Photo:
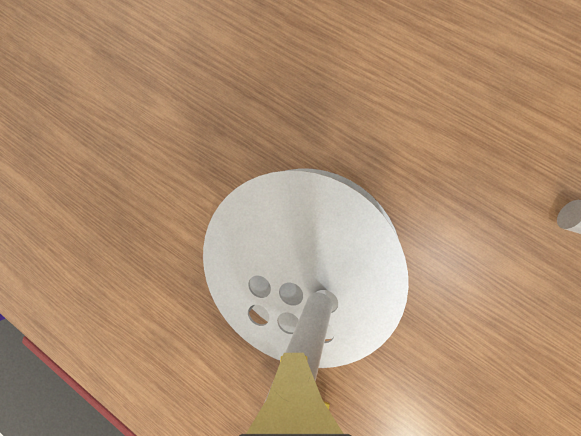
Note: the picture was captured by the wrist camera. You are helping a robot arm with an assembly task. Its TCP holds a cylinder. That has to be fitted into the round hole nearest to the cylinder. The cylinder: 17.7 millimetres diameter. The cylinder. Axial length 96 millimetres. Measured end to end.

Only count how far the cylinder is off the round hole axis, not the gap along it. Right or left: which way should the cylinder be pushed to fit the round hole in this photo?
It should be pushed to the right.
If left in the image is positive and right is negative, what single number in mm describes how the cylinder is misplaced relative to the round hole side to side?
+3.0 mm
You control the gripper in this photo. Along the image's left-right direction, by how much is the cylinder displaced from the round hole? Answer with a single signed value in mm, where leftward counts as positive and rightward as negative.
+3.0 mm
